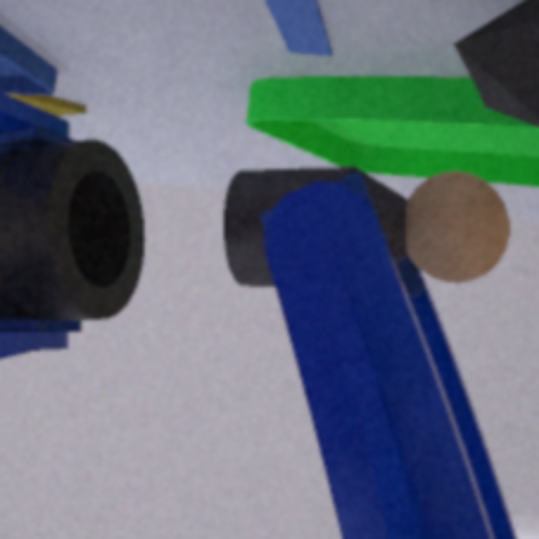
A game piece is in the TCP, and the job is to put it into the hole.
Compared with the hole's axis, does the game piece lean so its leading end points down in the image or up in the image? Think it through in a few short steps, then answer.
Leading end at (240, 228)
30 mm back along its center line: (430, 227)
If it were straight, that would be at (428, 219)
The difference has a component of 7.9 px down in the image
At about 6.78 px/mm, that's 7.9 / 6.78 = 1.2 mm
Its back end leans asin(1.2 / 30) = 2° that way, so its leading end points up in the image
=> Up

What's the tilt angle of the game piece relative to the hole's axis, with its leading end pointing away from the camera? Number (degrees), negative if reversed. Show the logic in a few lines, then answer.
If it were straight, the game piece would be seen about 68° from end-on
It's seen about 73° from end-on
Its back end leans 73 - 68 = 5° farther from the camera, so its leading end points closer to the camera
=> -5

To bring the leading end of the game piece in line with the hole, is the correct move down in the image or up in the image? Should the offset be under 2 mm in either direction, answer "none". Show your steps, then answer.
Leading end at (240, 228), hole at (101, 229)
Gap along the axis ≈ 28.7 mm
Pushed straight in, it lands at (88, 238)
Its miss has a component of 8.0 px down in the image
Scale that way ≈ 5.61 px/mm
Offset = 8.0 / 5.61 = 1.4 mm
=> none

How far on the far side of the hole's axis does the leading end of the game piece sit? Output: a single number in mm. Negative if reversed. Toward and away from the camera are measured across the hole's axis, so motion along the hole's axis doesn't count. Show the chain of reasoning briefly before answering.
Leading end at (240, 228), hole at (101, 229)
Gap along the axis ≈ 28.7 mm
Pushed straight in, it lands at (88, 238)
Its miss has a component of 13.4 px closer to the camera
Scale that way ≈ 3.02 px/mm
Offset = 13.4 / 3.02 = 4.4 mm
=> -4.4

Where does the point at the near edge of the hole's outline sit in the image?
(68, 231)

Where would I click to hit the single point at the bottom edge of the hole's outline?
(105, 287)

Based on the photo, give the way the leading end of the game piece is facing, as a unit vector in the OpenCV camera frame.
[-0.91, -0.03, 0.42]

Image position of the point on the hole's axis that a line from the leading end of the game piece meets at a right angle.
(250, 218)
